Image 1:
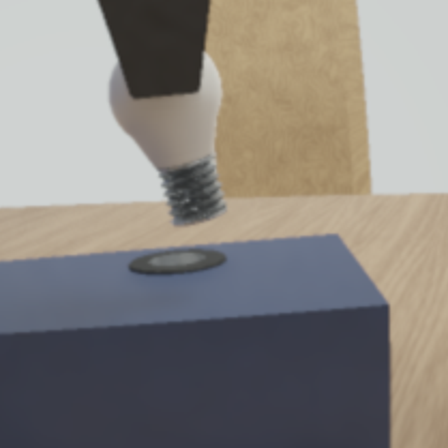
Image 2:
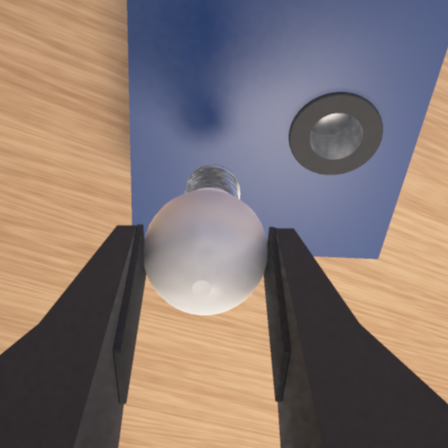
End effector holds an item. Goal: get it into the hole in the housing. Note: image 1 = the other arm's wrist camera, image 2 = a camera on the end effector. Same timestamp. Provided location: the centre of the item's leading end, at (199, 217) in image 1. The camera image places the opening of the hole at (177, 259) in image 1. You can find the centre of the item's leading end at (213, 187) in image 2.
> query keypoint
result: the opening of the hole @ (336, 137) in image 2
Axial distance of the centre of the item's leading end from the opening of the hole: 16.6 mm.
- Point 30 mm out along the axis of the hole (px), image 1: (166, 149)
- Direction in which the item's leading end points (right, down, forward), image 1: [0.28, 0.93, 0.22]
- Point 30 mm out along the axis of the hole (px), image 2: (359, 202)
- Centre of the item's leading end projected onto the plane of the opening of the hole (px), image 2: (213, 153)
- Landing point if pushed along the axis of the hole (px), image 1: (205, 287)
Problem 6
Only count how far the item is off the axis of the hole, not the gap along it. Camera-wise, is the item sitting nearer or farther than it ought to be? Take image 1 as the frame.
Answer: nearer
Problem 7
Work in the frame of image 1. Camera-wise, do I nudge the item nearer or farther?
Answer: farther
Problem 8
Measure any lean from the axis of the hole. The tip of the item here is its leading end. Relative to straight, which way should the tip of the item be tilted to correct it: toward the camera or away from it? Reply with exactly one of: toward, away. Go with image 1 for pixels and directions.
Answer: toward
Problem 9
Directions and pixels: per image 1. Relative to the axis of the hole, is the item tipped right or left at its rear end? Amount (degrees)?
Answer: Left, 10°
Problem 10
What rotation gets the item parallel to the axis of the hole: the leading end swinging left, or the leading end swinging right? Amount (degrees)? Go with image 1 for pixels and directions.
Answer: Left, 10°
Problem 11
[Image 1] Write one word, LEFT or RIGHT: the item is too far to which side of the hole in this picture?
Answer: RIGHT
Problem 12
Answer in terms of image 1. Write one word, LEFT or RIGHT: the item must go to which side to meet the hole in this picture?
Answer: LEFT
